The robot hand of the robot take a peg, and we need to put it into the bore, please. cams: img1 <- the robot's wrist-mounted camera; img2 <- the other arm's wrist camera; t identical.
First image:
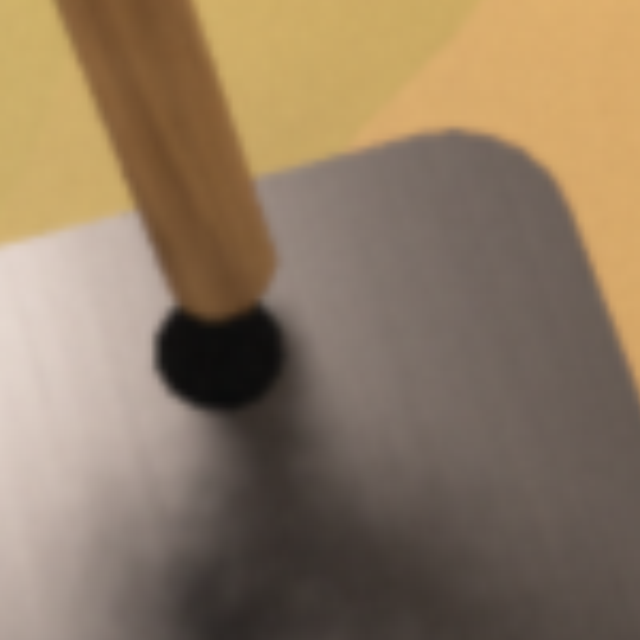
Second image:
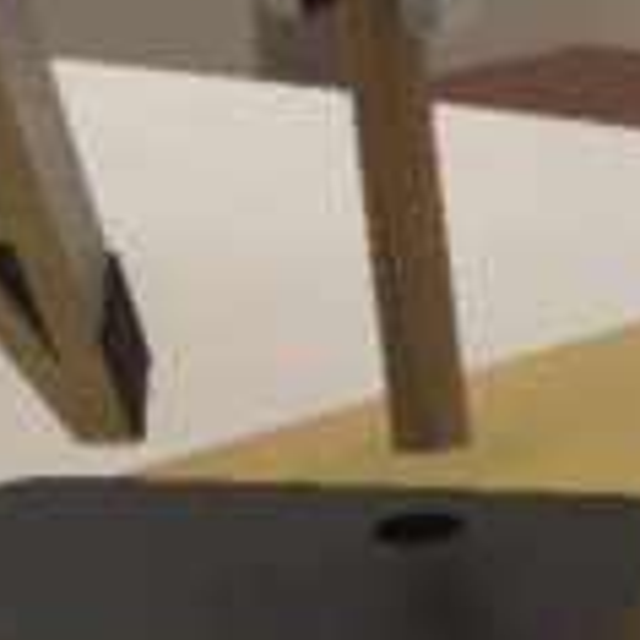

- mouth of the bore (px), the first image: (219, 350)
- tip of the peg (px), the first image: (220, 265)
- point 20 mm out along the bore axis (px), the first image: (203, 223)
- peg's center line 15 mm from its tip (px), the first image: (174, 140)
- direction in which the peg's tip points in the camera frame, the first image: [0.23, 0.55, 0.81]
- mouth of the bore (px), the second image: (417, 527)
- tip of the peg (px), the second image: (432, 447)
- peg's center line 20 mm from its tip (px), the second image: (407, 237)
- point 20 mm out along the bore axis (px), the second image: (401, 324)
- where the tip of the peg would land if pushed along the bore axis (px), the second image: (438, 518)
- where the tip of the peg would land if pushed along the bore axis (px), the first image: (225, 309)

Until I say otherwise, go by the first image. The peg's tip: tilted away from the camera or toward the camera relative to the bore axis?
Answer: toward

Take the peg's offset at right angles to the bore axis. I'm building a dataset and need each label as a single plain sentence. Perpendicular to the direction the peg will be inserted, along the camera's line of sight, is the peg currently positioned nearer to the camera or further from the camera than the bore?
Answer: It is positioned further from the camera.

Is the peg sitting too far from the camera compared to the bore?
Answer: Yes

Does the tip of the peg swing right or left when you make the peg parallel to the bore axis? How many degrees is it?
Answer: 7° left

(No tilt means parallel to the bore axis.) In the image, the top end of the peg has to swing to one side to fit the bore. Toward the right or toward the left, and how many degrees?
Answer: Toward the right, 7°
